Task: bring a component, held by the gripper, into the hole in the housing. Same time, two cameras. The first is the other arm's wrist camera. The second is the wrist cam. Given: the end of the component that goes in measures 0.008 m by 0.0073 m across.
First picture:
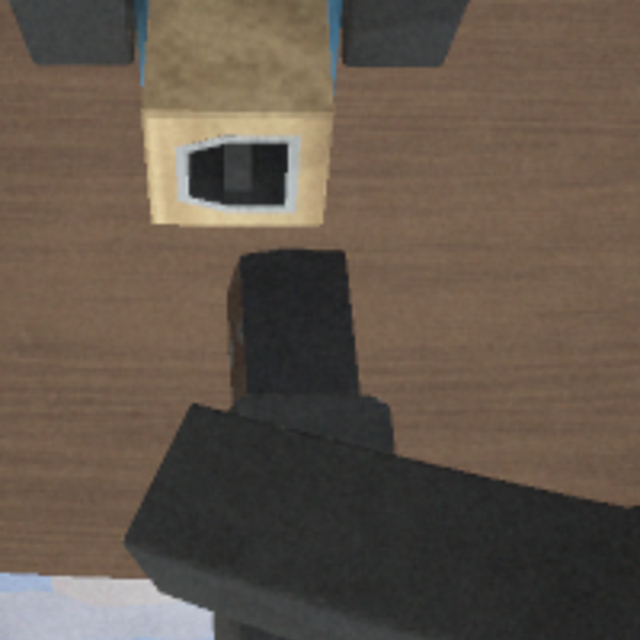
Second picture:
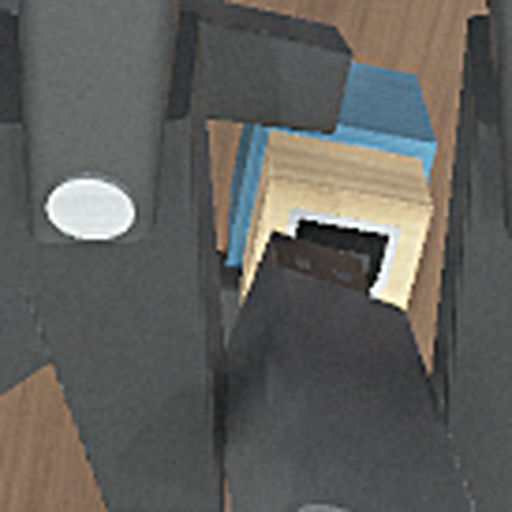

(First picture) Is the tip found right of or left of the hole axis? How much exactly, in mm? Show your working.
Tip at (282, 274), hole at (237, 175)
Gap along the axis ≈ 11.9 mm
Pushed straight in, it lands at (280, 143)
Its miss has a component of 43.0 px right
Scale that way ≈ 12.69 px/mm
Offset = 43.0 / 12.69 = 3.4 mm
Final answer: 3.4 mm right
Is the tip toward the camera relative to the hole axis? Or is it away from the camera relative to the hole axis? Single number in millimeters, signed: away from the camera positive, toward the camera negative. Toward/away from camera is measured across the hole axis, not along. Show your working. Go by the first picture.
The first picture: tip at (282, 274), hole at (237, 175)
The second picture: tip at (300, 280), hole at (335, 264)
Let g be the gap along the axis, d the offset away from the first picture's camera, and s the offset to the right in the first picture
s ≈ 3.4 mm
In the first picture it looks 7.1 mm out along the axis: 0.81 g + 0.59 d - 0.01 s = 7.1
In the second picture it looks -3.1 mm across the axis (right is positive): 0.96 d + 0.28 s = -3.1
Solving: g = 11.9 mm, d = -4.2 mm
Final answer: -4.2
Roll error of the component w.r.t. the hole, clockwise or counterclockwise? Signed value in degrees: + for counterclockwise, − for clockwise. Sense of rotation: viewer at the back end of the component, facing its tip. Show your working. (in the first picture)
Across its tip, its midline runs from (232, 272) to (332, 275)
Matched to the hole, that would run from (232, 276) to (333, 271)
So it's rolled about 9° clockwise
Final answer: -9
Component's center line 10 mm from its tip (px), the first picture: (292, 402)
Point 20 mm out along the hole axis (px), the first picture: (236, 401)
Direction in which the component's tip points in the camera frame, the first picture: [-0.05, -0.80, 0.60]
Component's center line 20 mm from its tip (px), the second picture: (323, 389)
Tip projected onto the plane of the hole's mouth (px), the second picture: (298, 224)
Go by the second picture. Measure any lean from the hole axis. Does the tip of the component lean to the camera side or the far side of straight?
It leans to the far side, by 2°.
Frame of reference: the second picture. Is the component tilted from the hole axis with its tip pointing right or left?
Left
